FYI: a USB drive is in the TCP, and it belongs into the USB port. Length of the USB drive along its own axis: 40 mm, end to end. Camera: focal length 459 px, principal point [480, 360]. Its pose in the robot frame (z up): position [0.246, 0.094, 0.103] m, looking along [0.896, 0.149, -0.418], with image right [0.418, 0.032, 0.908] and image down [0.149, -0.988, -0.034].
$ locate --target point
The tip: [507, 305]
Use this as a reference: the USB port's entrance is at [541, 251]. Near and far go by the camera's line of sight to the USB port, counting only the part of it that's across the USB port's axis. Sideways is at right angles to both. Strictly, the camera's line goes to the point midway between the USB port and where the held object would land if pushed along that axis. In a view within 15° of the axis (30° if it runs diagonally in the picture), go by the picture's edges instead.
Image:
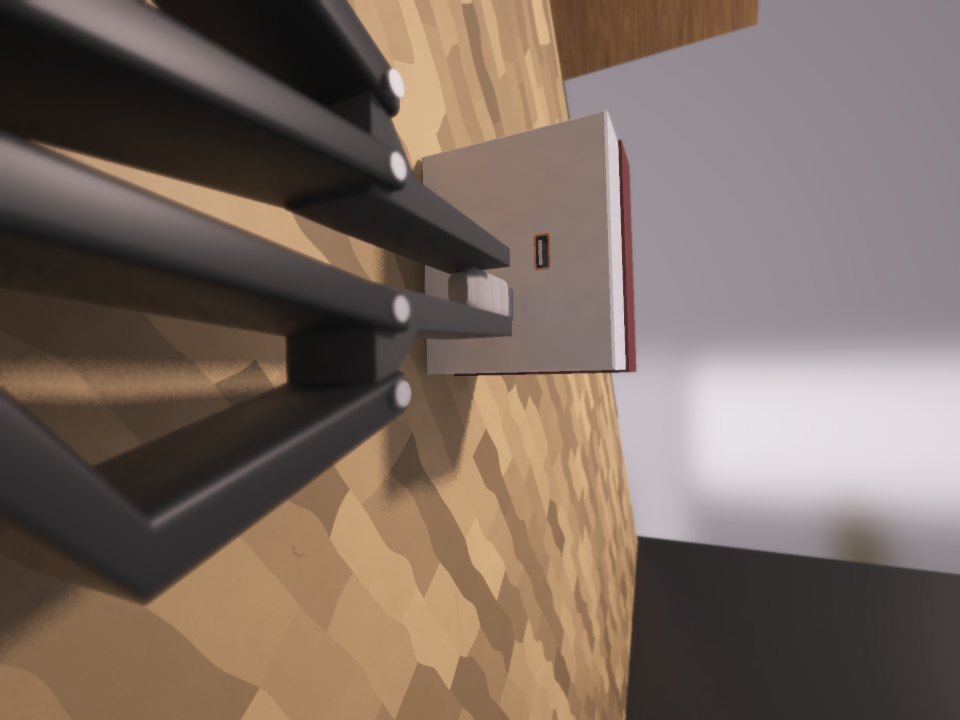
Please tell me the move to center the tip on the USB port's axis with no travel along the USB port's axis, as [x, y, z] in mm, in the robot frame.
[-2.9, 20.8, 10.8]

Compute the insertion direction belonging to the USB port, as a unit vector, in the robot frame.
[0.99, 0.14, 0.00]

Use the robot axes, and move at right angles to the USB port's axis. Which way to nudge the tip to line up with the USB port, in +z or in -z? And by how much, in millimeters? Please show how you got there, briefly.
Move down in the image ≈ -23.6 mm, along [0.12, -0.84, -0.53]
Move away from the camera ≈ 1.9 mm, along [-0.07, 0.52, -0.85]
z: -23.6 × -0.53 + 1.9 × -0.85 = 10.9 mm
So: +z, 10.9 mm

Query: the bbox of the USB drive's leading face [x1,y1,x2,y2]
[501, 288, 513, 322]

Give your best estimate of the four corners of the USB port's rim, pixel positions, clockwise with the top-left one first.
[535, 236], [547, 234], [548, 266], [536, 268]

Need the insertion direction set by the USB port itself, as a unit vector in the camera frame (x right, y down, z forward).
[0.42, 0.01, 0.91]

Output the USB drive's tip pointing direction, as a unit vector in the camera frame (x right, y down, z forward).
[0.42, 0.01, 0.91]

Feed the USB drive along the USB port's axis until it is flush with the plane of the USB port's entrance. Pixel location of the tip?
[517, 308]

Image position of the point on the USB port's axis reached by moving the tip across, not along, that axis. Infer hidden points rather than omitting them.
[533, 245]
